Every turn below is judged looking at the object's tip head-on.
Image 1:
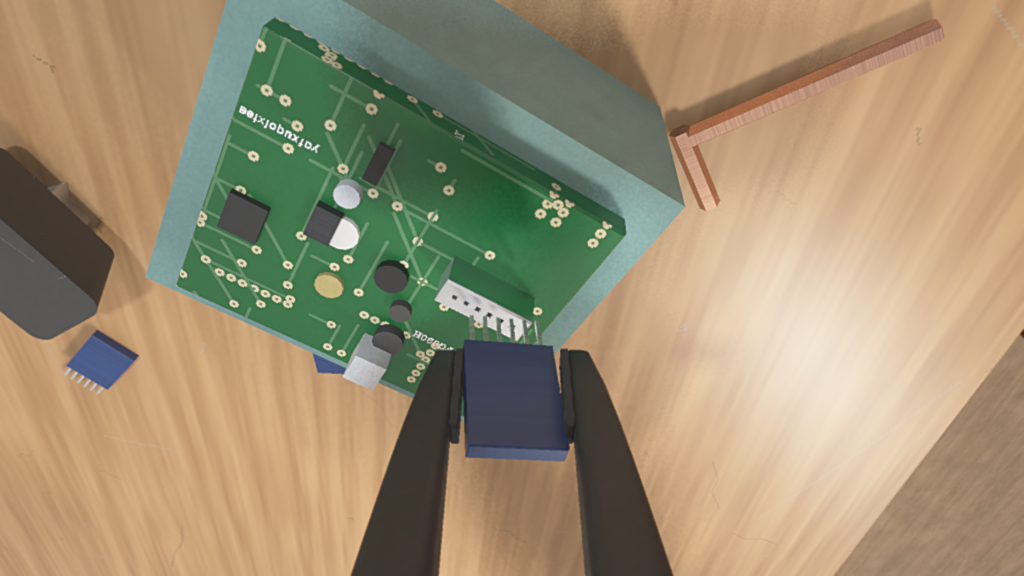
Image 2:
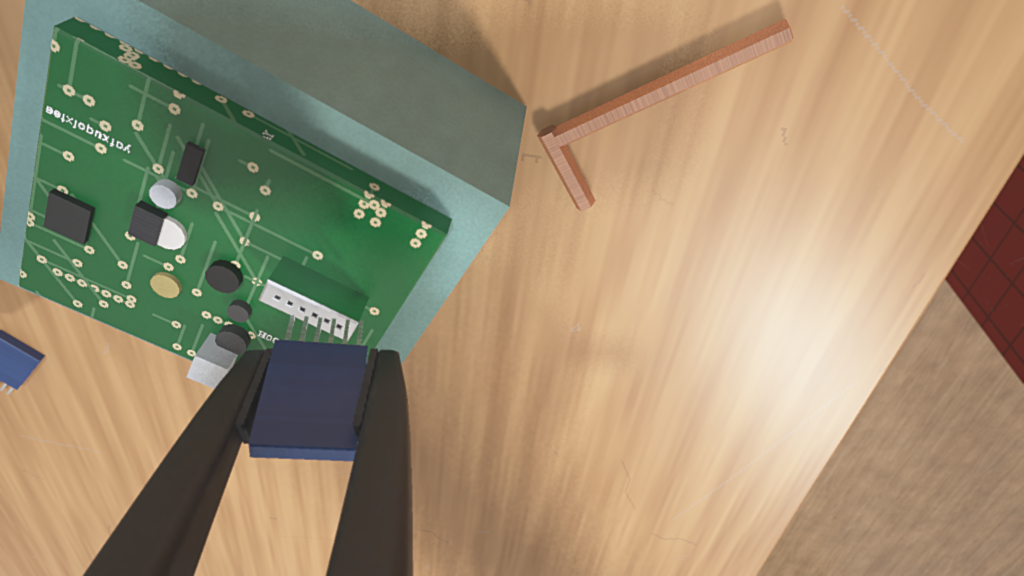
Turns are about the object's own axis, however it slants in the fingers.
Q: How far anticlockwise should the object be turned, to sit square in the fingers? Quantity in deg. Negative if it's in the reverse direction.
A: -10.9
